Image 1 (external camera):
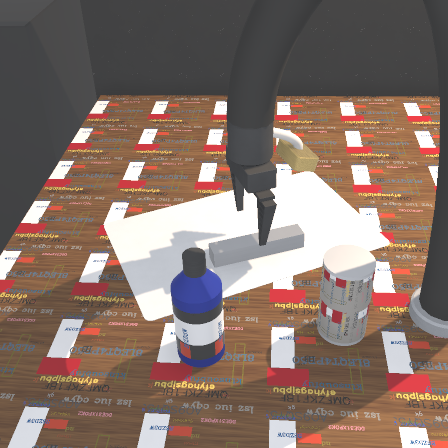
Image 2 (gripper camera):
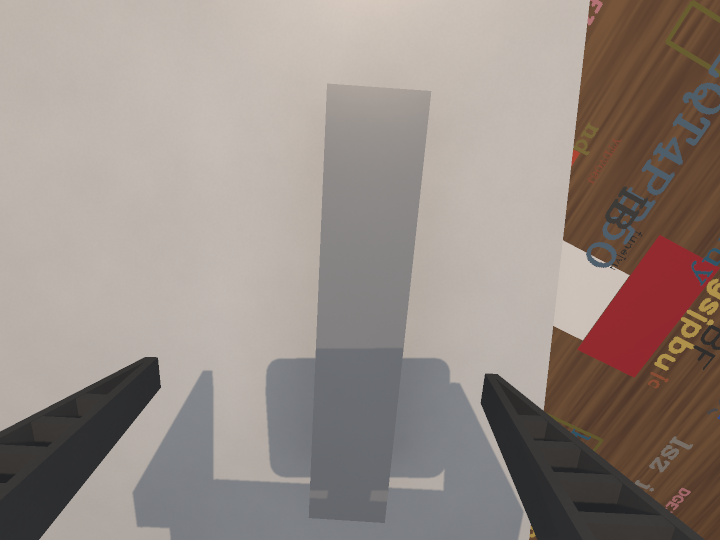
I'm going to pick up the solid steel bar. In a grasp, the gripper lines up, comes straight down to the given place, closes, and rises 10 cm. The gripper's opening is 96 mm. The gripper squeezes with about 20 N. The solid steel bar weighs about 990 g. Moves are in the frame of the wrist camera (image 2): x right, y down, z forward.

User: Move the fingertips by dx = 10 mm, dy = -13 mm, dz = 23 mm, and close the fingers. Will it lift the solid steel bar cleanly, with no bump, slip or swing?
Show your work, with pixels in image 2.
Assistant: Open fingertips: (220, 319) and (491, 332)
Their height above the table: 19 mm
Way in: clear.
The fingers overlap it by 9 mm from their tips.
Width at the pads: 29 mm
Once gripped, the pads press on it head-on.
Weight: about 990 g
Center of mass: (360, 321), 1 mm horizontally from the middle of where it's gripped
The pads can hold that.
Answer: Yes

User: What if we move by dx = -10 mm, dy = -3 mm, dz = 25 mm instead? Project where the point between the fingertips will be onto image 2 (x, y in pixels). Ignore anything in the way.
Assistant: (300, 352)

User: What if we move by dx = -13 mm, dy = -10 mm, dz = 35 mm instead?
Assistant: (295, 329)
